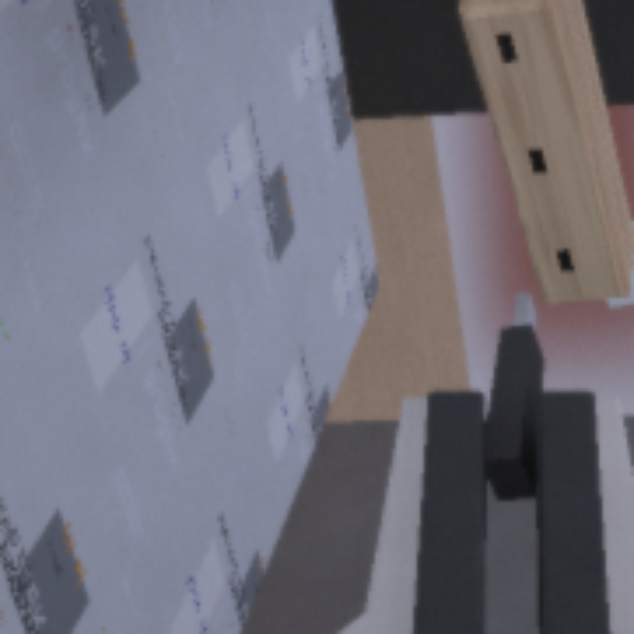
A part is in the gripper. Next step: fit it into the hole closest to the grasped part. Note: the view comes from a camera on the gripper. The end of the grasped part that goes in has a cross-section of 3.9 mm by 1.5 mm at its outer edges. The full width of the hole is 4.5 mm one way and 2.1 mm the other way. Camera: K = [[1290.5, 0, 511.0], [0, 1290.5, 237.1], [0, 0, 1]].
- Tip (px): [527, 303]
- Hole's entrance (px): [537, 161]
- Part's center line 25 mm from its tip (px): [510, 462]
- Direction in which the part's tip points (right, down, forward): [0.08, -0.67, 0.74]
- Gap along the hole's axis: 28.2 mm
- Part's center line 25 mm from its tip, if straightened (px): [500, 459]
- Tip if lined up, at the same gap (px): [513, 298]
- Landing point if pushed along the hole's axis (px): [550, 165]
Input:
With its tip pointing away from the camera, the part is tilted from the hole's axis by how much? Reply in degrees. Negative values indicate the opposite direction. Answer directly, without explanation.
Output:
-1
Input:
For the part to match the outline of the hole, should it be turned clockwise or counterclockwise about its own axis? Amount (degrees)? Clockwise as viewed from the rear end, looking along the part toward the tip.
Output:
Unclear from this view: somewhere between 33 degrees clockwise and 4 degrees counterclockwise. I'd look again from closer, or from another side.
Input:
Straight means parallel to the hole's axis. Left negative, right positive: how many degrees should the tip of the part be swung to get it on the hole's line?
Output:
3°
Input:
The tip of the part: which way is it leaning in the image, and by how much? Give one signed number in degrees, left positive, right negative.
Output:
3°
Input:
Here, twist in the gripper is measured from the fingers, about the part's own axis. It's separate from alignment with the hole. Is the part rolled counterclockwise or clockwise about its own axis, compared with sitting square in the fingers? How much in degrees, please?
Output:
Unclear from this view: probably between 6 degrees clockwise and 32 degrees counterclockwise. A closer look or another angle would help.
